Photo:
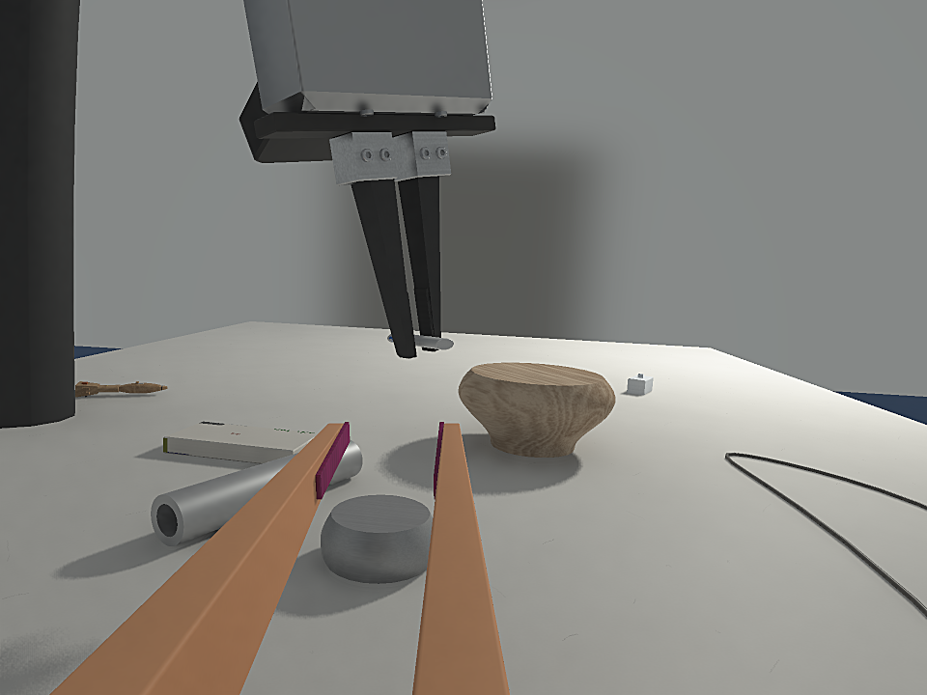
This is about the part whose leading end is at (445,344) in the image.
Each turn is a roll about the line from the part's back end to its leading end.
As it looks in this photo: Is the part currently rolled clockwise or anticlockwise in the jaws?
Clockwise
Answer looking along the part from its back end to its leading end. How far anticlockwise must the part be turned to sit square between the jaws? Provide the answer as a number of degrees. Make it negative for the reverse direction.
-10
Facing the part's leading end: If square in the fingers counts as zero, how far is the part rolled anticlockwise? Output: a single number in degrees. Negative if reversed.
-10
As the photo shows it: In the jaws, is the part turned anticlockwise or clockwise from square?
Clockwise
